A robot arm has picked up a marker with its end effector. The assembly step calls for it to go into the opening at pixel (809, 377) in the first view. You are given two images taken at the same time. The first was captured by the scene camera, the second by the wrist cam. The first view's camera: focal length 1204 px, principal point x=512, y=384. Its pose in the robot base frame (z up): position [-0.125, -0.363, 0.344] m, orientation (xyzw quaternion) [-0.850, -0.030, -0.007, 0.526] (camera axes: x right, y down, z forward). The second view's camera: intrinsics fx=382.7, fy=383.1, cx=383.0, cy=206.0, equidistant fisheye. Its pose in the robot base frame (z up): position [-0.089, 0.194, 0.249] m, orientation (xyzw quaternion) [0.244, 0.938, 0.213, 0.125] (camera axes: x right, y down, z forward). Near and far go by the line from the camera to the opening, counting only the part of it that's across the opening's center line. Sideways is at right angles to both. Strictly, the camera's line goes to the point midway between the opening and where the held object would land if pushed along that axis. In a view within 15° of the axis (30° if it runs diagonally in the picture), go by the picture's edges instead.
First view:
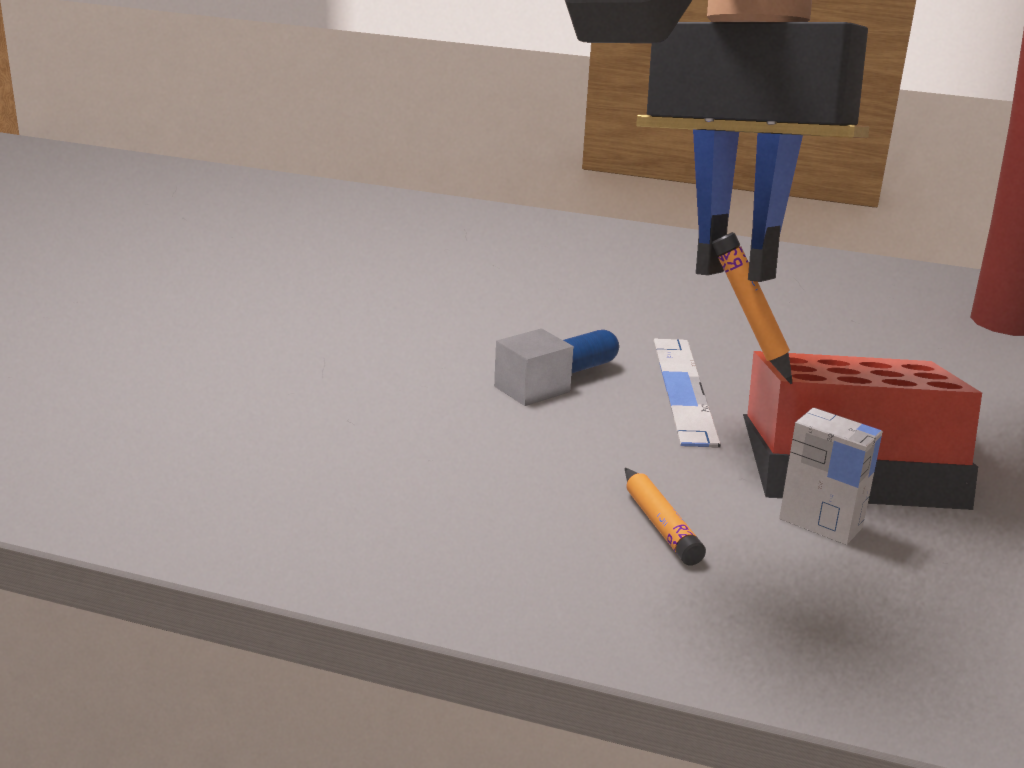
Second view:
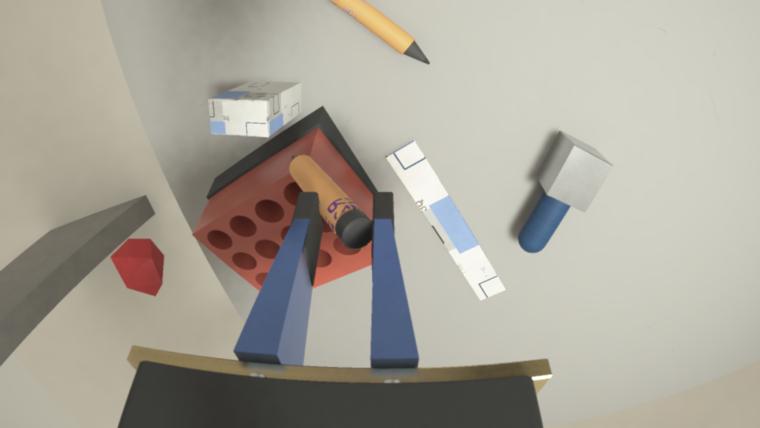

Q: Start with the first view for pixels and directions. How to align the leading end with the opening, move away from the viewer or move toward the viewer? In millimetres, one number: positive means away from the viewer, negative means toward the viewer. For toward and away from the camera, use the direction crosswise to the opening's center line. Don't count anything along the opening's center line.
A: 25.2
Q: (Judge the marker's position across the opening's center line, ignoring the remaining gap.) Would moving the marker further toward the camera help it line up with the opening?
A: No
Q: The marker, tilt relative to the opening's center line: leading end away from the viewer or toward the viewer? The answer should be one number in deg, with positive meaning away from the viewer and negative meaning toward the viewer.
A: -0.4
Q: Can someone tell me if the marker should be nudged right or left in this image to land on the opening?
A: It should be nudged right.
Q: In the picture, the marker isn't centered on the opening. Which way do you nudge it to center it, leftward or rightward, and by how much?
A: Rightward, 8.9 mm
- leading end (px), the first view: x=791, y=383
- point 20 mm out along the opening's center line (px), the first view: x=813, y=341
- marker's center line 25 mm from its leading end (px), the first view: x=771, y=341
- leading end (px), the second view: x=292, y=156
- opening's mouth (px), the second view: x=299, y=194
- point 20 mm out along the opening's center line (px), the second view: x=293, y=217
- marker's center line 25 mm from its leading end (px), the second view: x=306, y=173
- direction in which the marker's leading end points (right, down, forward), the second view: [-0.47, -0.43, 0.77]
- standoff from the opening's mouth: 0.5 mm
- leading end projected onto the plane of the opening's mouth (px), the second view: x=293, y=156
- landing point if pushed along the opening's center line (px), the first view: x=791, y=384
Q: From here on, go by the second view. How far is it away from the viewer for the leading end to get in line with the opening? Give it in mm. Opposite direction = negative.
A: 24.8
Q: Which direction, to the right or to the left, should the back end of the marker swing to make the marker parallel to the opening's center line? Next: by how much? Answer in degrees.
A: 22.4° left
